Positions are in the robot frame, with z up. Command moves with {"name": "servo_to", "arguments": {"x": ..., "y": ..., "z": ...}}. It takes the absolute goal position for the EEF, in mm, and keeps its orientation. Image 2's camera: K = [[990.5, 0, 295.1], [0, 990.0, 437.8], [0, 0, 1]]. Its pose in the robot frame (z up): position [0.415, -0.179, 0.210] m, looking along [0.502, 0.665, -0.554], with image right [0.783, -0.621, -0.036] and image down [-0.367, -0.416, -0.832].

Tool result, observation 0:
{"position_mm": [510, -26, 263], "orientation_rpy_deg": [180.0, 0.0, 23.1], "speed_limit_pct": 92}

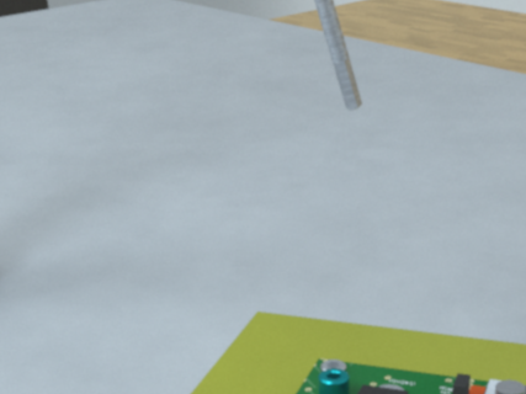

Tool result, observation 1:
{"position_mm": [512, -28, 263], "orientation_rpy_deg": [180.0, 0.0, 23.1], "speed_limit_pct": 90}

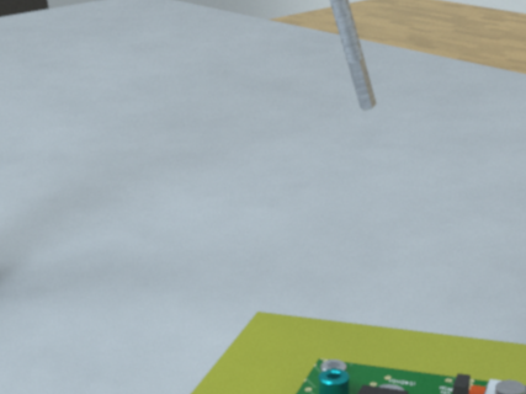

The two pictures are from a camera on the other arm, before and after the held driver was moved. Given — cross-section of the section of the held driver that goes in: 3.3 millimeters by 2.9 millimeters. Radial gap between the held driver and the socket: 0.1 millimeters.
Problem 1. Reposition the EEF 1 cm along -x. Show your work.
Now at [512, -28, 263]
Move by [-10, 0, 0]
x: 512 - 10 = 502
y: -28 + 0 = -28
z: 263 + 0 = 263
Final answer: {"name": "servo_to", "arguments": {"x": 502, "y": -28, "z": 263}}
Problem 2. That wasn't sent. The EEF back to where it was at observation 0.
{"name": "servo_to", "arguments": {"x": 510, "y": -26, "z": 263}}
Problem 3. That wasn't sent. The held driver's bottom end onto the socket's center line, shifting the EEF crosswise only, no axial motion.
{"name": "servo_to", "arguments": {"x": 505, "y": -24, "z": 263}}
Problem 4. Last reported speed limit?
90%
